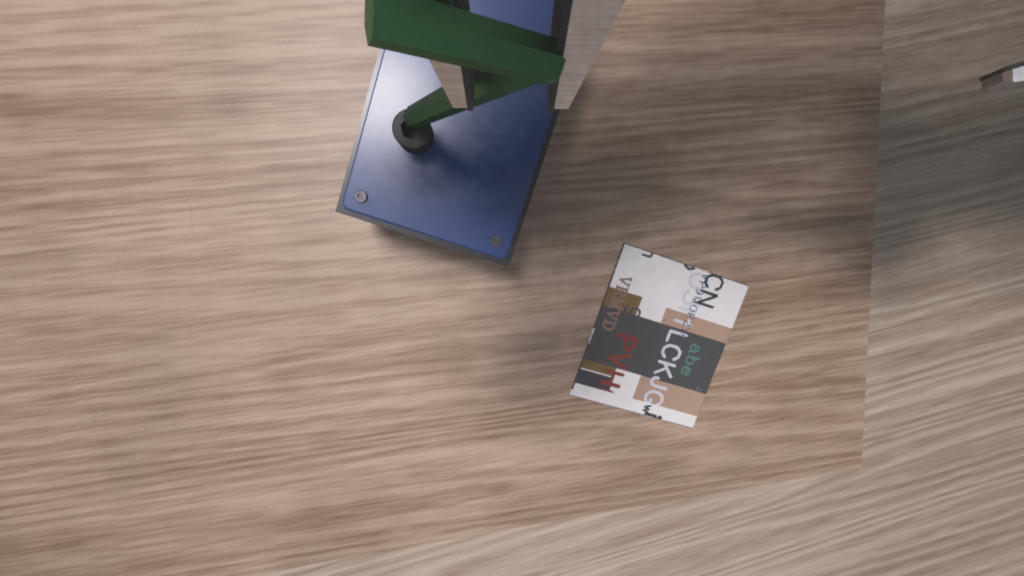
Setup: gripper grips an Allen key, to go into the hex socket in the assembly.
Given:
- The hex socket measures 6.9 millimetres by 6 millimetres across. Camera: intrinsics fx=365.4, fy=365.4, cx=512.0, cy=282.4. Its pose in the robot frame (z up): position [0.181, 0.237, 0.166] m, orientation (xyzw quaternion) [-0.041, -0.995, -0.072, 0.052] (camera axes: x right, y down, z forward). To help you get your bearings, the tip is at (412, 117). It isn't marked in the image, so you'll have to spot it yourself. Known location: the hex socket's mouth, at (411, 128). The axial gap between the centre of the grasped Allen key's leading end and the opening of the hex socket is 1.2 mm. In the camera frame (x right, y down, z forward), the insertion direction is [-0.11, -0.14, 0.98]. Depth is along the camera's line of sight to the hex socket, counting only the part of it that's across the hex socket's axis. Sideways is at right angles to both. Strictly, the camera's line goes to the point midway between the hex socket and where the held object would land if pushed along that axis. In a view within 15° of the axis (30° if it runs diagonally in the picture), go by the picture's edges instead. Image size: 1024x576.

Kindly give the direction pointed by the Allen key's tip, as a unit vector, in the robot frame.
[0.39, -0.16, -0.91]
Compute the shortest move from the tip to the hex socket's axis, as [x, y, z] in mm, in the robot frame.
[0.8, 2.7, 0.0]
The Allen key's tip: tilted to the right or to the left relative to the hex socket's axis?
left
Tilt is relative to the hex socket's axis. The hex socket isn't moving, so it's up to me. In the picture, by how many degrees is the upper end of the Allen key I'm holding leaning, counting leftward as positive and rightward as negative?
-17°
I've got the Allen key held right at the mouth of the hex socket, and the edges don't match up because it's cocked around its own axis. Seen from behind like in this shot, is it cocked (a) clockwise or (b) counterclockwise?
b
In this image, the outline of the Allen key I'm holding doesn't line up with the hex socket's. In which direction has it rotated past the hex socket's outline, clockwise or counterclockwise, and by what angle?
Counterclockwise, 18°.
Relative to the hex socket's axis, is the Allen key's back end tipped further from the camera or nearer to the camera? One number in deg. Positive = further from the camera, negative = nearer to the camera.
-19
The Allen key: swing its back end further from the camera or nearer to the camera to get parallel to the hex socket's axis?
further
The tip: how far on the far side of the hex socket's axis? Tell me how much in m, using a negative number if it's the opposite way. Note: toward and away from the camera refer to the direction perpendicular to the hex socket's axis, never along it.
0.0021
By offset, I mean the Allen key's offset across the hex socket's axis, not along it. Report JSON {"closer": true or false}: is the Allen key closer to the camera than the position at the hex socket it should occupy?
{"closer": false}
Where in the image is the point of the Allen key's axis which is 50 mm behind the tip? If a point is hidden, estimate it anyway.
(487, 82)
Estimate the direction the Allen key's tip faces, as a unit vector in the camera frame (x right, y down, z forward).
[-0.50, -0.25, 0.83]
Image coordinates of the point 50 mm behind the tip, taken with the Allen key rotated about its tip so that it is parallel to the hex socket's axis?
(362, 22)
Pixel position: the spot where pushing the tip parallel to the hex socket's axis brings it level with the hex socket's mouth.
(413, 118)
